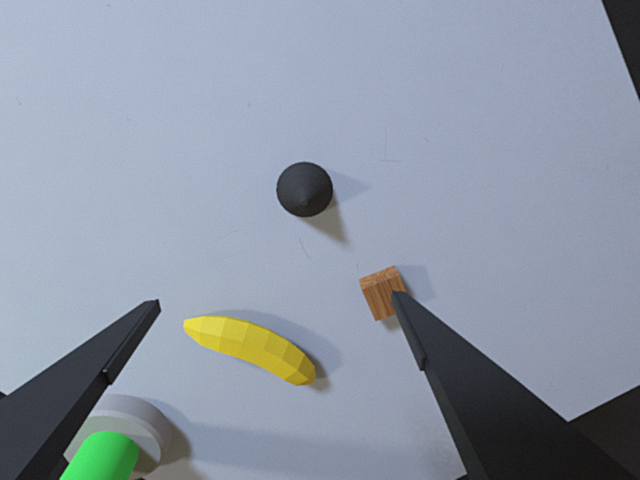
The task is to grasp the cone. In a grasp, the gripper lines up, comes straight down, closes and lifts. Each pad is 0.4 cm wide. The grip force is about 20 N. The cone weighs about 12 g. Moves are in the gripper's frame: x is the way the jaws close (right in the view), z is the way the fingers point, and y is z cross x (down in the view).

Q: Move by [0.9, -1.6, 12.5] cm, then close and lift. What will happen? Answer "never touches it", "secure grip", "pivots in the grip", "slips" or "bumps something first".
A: never touches it
